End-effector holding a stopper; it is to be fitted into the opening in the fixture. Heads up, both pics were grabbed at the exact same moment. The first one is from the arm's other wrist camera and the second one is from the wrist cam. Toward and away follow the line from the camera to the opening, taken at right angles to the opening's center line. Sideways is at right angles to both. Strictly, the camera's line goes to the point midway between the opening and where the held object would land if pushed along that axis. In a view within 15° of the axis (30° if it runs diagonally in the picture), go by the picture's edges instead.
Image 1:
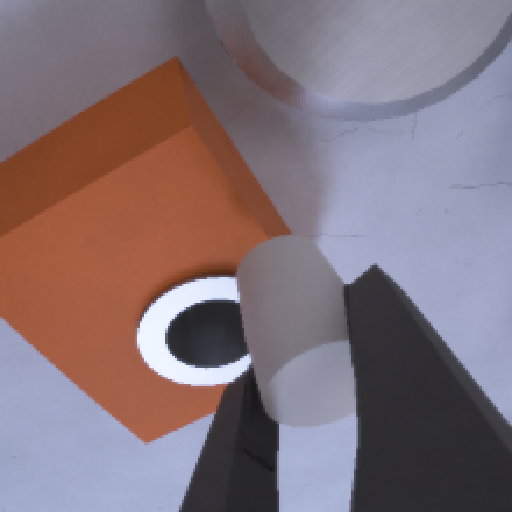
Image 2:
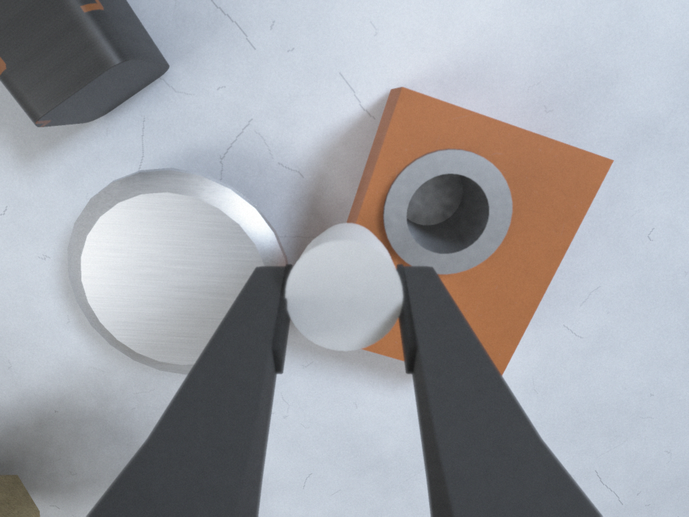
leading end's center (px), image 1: (280, 270)
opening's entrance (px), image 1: (213, 335)
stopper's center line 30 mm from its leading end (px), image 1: (327, 384)
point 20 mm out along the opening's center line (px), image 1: (227, 400)
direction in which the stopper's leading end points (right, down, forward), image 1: [-0.29, -0.60, 0.75]
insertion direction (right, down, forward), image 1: [-0.22, -0.57, 0.79]
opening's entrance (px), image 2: (447, 215)
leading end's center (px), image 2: (347, 256)
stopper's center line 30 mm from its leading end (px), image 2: (343, 296)
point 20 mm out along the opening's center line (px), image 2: (465, 236)
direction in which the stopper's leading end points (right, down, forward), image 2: [0.03, -0.27, 0.96]
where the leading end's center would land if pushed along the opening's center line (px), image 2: (347, 245)
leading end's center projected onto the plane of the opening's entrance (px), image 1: (270, 241)
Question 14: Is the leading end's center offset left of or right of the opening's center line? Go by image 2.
left
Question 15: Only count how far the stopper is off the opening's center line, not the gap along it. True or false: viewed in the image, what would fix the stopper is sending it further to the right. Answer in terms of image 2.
True
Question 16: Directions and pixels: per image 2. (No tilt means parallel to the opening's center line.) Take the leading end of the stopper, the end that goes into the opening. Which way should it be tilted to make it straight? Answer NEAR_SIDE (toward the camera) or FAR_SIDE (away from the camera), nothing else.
NEAR_SIDE
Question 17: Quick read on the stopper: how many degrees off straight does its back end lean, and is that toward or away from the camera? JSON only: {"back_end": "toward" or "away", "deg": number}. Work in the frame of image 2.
{"back_end": "toward", "deg": 4}
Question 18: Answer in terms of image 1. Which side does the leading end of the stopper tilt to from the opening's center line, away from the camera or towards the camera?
towards
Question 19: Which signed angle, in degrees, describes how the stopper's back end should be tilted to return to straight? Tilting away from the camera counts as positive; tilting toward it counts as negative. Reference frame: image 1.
-3°
